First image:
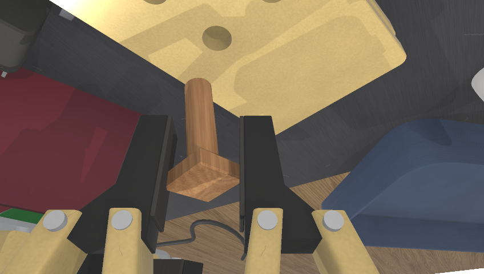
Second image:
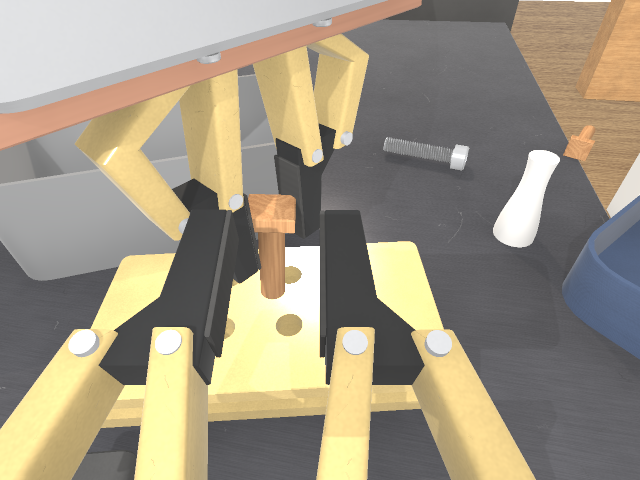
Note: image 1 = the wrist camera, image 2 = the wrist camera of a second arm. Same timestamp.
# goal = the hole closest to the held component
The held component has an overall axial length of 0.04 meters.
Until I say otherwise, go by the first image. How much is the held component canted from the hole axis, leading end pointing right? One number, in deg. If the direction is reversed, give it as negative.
-7

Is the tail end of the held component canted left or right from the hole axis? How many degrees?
Right, 7°

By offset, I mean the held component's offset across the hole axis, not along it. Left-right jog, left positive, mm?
-6 mm

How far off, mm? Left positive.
6 mm

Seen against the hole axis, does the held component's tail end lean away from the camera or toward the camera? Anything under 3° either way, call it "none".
none

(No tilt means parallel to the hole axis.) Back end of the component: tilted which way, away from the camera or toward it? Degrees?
Toward the camera, 2°
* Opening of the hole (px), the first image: (217, 38)
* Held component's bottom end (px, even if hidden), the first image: (198, 86)
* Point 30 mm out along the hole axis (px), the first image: (213, 91)
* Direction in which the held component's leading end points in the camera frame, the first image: [-0.13, -0.79, 0.59]
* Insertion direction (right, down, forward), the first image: [-0.01, -0.81, 0.59]
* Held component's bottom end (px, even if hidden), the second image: (272, 291)
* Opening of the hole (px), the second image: (289, 324)
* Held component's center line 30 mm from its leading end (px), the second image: (271, 229)
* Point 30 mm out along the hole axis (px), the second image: (283, 280)
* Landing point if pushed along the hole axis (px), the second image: (279, 332)
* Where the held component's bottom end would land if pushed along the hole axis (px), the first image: (203, 38)

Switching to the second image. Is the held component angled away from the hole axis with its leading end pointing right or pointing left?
Left

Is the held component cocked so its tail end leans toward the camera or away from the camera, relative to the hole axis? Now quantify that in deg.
Away, 5°

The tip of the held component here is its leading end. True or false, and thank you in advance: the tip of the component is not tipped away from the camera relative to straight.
True
